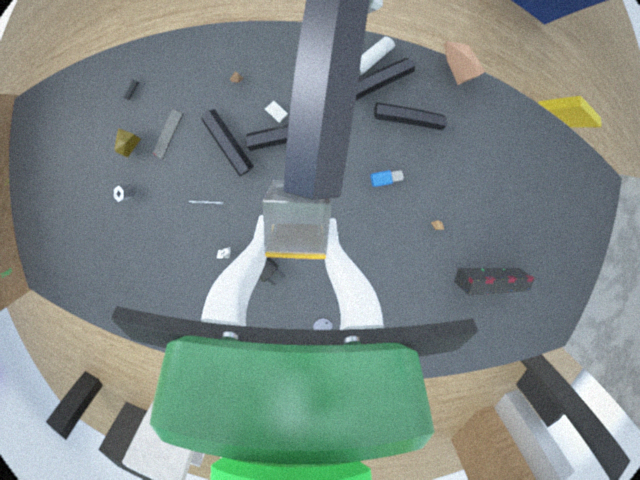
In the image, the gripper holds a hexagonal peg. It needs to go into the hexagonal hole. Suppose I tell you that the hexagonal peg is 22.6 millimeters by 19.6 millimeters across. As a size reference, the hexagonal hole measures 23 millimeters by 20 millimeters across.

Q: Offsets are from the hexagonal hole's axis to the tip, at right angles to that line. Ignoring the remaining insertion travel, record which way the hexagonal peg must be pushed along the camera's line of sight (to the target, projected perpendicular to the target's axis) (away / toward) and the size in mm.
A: Away, 16 mm
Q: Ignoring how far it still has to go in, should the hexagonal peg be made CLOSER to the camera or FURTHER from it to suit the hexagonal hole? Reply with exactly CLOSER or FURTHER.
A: FURTHER
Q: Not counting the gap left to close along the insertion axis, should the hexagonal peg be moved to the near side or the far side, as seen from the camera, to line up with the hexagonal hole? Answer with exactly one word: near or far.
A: far
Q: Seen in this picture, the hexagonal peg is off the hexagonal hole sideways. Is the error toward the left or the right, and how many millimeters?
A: Toward the right, 5 mm
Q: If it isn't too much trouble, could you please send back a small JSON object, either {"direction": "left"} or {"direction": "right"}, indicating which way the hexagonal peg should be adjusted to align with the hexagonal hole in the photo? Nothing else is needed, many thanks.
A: {"direction": "left"}
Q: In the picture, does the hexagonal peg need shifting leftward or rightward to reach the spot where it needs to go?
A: It needs shifting leftward.
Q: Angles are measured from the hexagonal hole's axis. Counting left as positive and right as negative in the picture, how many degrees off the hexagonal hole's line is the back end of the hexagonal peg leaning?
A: -3°
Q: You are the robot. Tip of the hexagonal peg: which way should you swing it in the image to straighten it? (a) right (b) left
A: a
